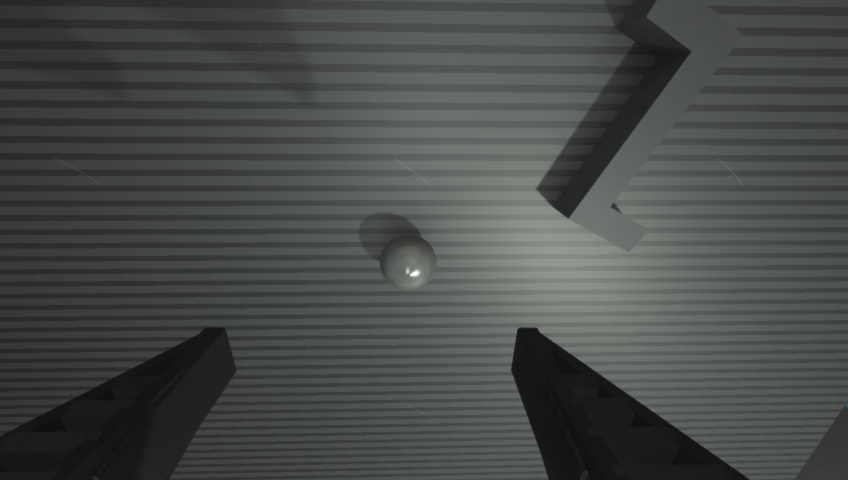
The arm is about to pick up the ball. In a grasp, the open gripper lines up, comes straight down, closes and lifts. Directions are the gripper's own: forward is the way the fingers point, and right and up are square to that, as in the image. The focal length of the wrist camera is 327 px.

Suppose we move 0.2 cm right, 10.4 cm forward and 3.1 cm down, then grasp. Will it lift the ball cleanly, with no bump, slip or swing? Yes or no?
Yes

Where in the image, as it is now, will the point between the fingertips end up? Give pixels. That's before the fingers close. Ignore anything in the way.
(401, 268)

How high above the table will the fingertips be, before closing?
1.6 cm

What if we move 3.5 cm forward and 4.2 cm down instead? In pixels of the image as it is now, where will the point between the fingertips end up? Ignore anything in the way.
(389, 372)

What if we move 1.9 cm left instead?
(297, 349)

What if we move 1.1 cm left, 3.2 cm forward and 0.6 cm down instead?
(353, 301)

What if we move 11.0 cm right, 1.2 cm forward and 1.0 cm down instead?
(738, 346)

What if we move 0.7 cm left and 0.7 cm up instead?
(343, 327)

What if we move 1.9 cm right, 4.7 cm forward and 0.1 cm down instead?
(437, 267)

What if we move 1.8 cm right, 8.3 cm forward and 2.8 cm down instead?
(430, 282)

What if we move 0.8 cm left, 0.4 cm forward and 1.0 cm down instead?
(348, 369)
